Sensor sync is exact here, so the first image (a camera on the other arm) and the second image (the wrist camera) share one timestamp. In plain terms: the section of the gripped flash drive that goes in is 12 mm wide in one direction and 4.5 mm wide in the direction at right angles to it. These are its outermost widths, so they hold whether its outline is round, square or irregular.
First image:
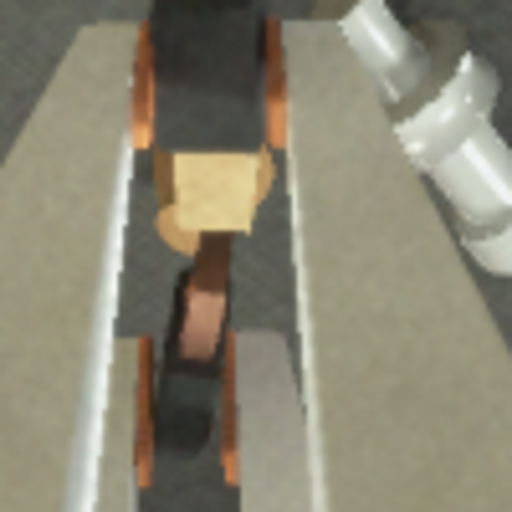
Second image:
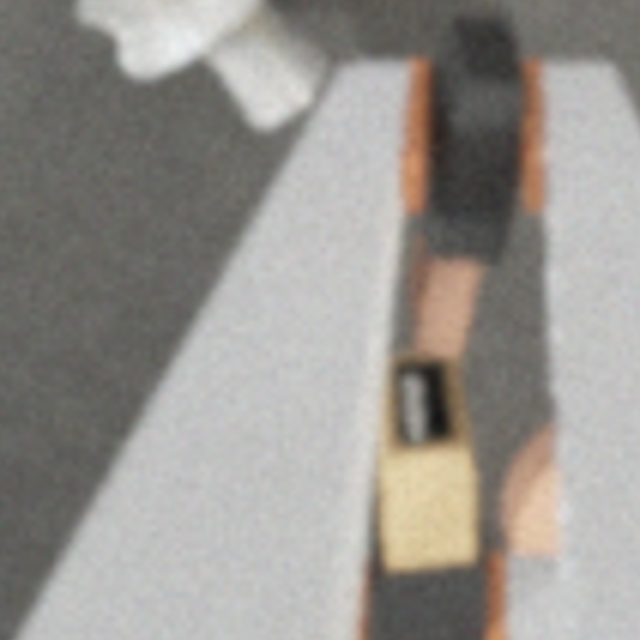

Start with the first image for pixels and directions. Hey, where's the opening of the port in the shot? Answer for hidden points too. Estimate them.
(221, 184)

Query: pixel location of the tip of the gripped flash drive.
(214, 257)

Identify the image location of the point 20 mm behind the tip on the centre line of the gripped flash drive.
(191, 363)

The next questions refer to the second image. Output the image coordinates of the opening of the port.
(422, 400)

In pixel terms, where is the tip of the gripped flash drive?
(433, 319)

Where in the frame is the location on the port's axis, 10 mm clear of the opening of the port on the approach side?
(421, 316)

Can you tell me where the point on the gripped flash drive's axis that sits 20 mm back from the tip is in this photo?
(470, 142)

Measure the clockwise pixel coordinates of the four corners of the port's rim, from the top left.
(397, 364), (441, 360), (450, 438), (403, 443)

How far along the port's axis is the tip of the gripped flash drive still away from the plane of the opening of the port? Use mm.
10.7 mm

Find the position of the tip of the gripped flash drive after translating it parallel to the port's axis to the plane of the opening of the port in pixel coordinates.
(434, 410)

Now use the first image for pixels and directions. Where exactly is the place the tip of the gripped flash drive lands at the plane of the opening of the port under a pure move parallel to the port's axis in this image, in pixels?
(210, 193)

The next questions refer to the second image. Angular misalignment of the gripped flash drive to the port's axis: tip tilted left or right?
Left

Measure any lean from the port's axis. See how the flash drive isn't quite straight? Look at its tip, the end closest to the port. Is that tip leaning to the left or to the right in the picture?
Left

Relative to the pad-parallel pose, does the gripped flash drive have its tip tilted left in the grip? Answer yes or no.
Yes

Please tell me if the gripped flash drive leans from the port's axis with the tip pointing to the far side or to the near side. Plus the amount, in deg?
1 degree to the near side

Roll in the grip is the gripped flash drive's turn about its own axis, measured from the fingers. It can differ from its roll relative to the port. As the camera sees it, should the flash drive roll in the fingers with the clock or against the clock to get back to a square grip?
with the clock

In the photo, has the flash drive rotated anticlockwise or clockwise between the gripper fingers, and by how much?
It has rotated 7° anticlockwise between the fingers.

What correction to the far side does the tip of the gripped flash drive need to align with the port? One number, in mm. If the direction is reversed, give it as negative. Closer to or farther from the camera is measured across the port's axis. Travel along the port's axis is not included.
1.6

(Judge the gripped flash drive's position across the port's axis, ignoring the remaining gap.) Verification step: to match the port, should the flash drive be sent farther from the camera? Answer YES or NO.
YES
